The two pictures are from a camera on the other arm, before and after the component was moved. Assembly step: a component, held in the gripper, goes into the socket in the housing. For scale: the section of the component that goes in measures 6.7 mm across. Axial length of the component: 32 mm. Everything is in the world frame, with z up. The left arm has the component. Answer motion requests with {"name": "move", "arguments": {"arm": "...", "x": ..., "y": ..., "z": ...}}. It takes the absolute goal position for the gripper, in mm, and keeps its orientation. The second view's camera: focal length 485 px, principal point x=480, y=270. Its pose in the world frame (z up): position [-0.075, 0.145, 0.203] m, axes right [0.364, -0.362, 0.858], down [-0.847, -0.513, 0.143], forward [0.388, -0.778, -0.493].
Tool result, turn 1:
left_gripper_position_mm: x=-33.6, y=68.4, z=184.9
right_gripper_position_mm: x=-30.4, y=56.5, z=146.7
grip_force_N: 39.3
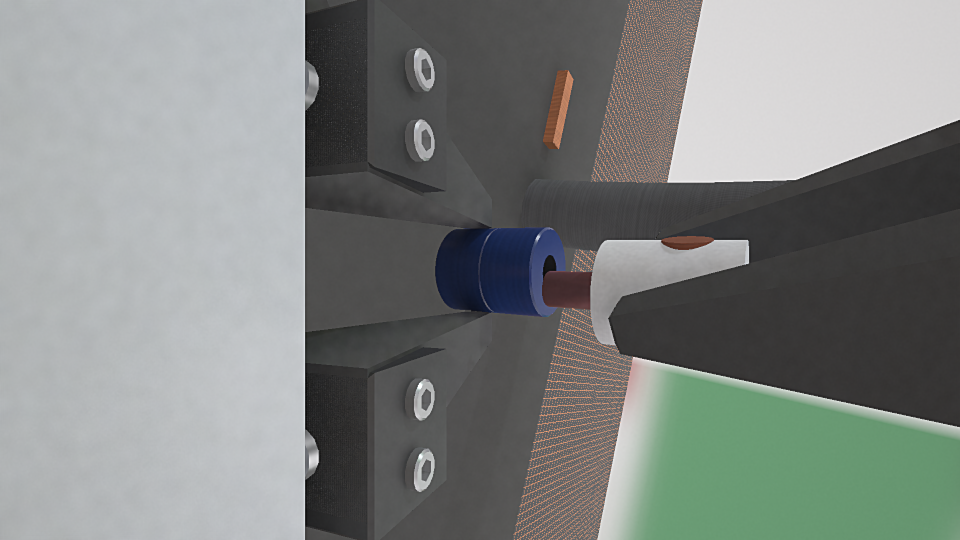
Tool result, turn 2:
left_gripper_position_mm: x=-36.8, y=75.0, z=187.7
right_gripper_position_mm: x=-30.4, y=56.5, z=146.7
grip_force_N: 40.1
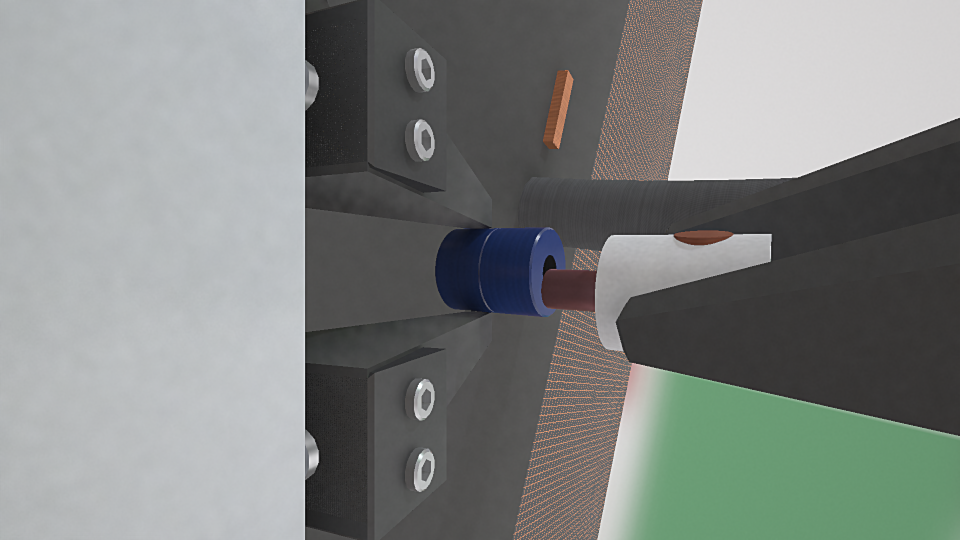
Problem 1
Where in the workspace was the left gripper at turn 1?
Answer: x=-33.6, y=68.4, z=184.9

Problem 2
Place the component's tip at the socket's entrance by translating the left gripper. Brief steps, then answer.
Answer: Now at x=-36.8, y=75.0, z=187.7
Move by x=12.4, y=-17.8, z=-8.7
x: -36.8 + 12.4 = -24.4
y: 75.0 - 17.8 = 57.2
z: 187.7 - 8.7 = 179.0
So: {"name": "move", "arguments": {"arm": "left", "x": -24.4, "y": 57.2, "z": 179.0}}
